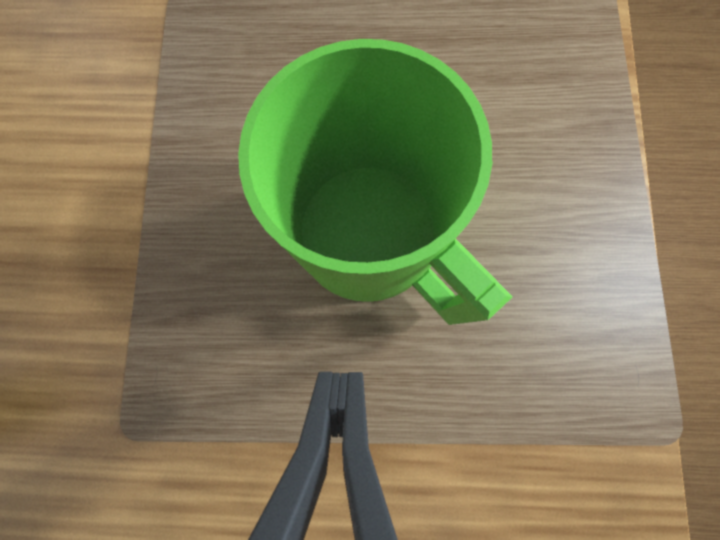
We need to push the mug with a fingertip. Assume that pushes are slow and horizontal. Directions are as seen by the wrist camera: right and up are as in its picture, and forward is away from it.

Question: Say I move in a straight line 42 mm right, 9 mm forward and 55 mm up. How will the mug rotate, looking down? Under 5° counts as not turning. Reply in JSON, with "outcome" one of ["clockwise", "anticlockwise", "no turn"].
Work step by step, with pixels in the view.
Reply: The push goes from (341, 386) to (459, 223).
In the view, it goes mostly up.
The center of mass is at (374, 215). Projected to the push's height, it's at (375, 177).
The push's line passes right of the center of mass.
Pushing up, right of the center of mass, turns it counterclockwise.
Answer: {"outcome": "anticlockwise"}
